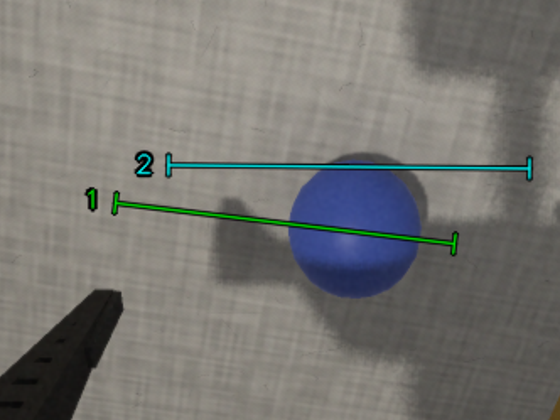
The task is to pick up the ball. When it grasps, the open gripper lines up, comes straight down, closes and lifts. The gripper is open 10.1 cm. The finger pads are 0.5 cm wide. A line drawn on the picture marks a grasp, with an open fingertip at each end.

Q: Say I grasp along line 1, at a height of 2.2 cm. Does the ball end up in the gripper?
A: Yes
